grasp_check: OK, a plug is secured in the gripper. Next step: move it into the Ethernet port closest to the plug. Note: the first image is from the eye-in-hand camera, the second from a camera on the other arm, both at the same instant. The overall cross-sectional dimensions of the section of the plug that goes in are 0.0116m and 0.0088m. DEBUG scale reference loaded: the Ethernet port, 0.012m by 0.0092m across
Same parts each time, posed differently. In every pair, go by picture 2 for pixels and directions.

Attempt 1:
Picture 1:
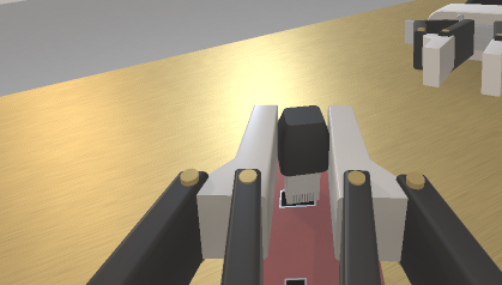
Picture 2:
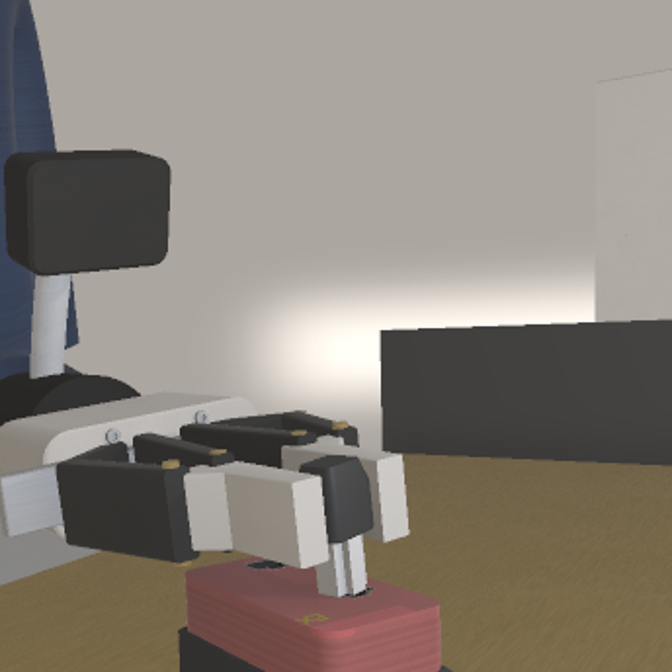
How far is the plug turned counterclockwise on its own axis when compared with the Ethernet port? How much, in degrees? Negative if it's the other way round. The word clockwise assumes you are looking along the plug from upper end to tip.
+11.5
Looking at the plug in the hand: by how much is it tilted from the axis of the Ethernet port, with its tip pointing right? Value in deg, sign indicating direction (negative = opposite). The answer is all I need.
+4.3
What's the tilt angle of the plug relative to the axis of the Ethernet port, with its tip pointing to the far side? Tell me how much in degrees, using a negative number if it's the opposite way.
+3.7
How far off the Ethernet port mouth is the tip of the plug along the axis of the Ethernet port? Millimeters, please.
1 mm

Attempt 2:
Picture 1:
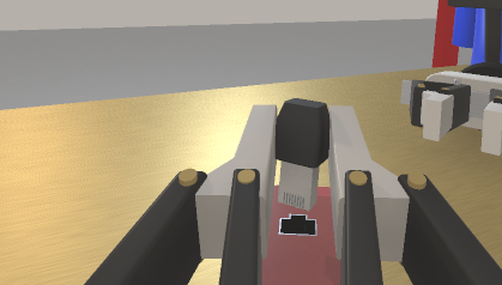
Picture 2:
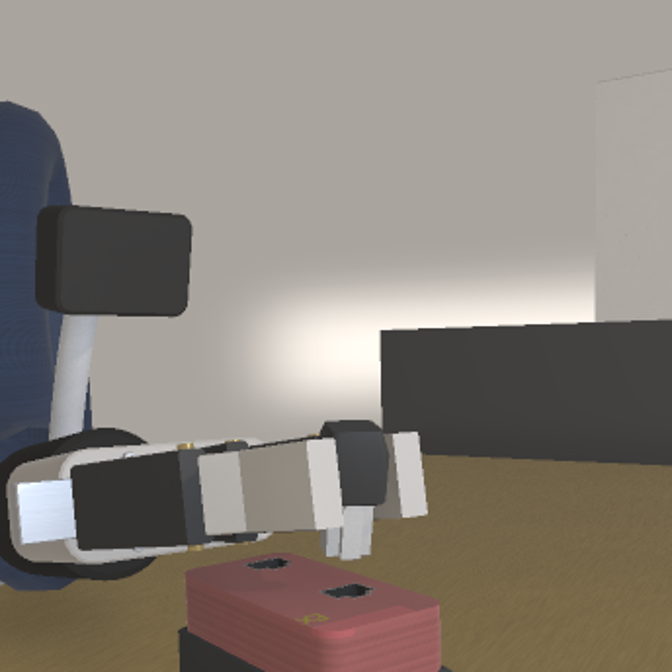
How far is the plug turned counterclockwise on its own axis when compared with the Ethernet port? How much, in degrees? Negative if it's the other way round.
-23.6
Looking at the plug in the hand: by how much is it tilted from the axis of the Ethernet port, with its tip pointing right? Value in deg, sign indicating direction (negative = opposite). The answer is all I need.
-5.0
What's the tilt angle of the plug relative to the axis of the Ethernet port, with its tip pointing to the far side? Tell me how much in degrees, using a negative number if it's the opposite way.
+9.6
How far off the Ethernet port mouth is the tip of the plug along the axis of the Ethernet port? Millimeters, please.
10 mm

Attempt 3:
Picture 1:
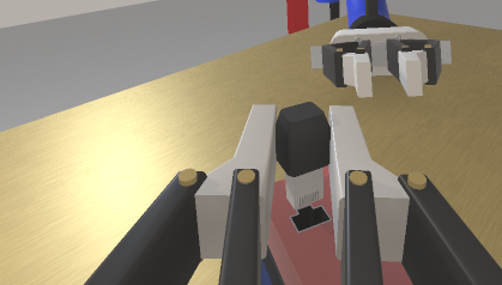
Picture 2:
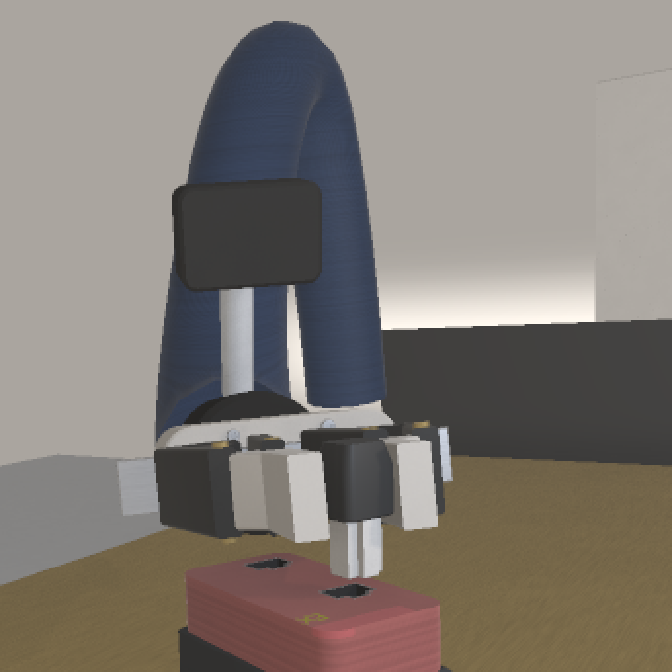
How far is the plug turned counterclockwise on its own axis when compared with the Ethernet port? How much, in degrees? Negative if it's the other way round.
+2.9
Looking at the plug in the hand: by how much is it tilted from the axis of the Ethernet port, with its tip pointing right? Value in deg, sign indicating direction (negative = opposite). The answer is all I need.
0.0
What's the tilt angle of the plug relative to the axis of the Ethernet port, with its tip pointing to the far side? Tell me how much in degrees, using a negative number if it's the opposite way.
0.0
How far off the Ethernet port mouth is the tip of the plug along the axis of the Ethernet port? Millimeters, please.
5 mm

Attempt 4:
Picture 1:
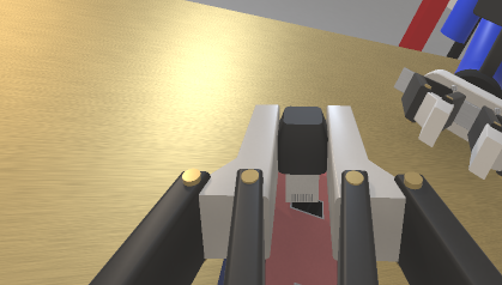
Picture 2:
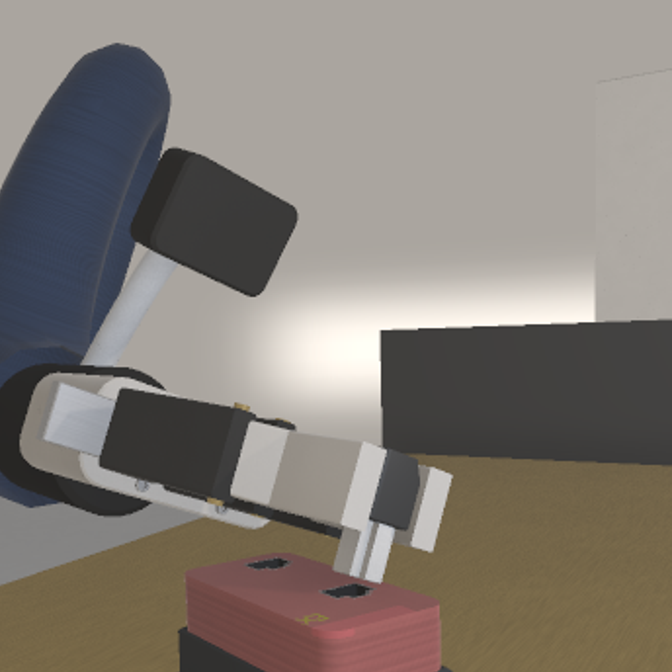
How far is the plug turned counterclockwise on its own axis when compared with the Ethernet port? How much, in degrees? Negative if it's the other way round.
+1.8
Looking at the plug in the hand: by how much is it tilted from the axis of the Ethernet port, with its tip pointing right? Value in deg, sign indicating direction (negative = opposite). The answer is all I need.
-16.3
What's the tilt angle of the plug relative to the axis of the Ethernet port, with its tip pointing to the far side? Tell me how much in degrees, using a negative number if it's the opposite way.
-14.1
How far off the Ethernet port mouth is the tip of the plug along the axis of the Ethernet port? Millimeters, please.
3 mm
